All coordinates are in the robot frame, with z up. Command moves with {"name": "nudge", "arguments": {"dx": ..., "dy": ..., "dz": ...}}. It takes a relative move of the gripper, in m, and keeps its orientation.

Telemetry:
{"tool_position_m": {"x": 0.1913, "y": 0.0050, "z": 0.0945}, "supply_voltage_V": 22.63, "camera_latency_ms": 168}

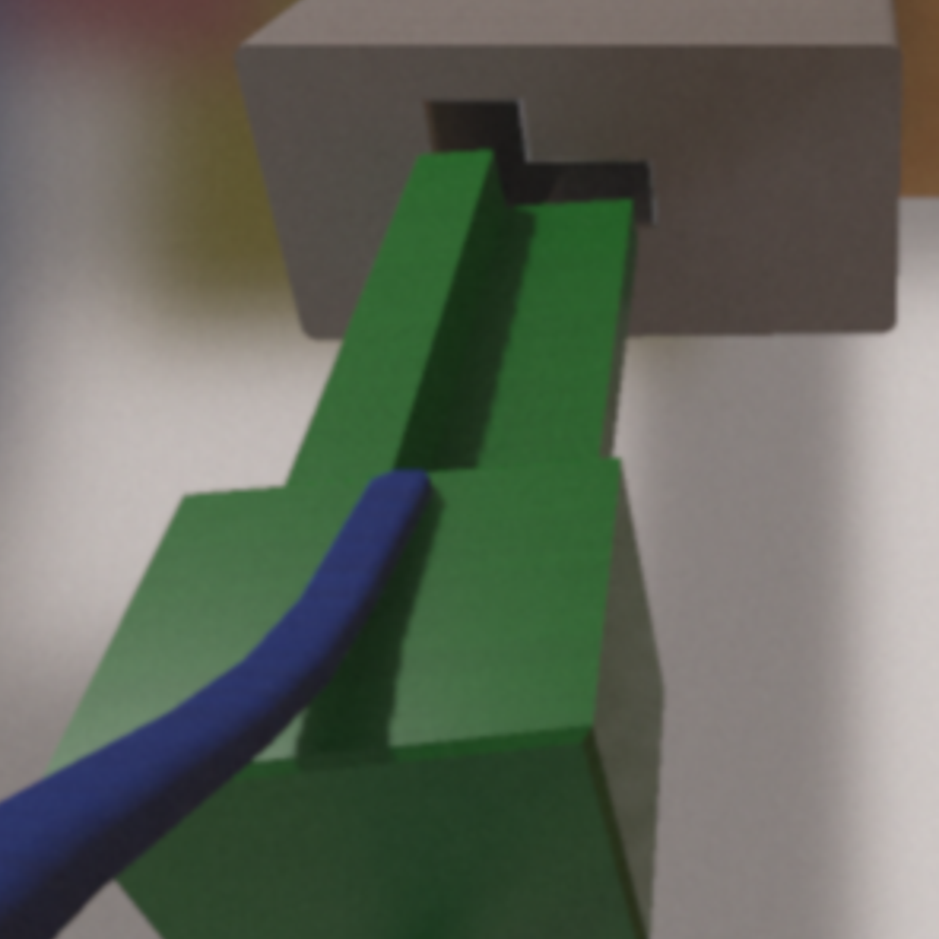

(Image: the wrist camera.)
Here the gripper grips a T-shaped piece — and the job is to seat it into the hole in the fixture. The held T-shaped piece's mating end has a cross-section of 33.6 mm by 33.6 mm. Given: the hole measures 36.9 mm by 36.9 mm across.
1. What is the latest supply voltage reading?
22.63 V

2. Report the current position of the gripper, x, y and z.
{"x": 0.1913, "y": 0.0050, "z": 0.0945}

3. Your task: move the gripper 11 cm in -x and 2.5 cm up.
{"name": "nudge", "arguments": {"dx": -0.1100, "dy": 0.0000, "dz": 0.0250}}
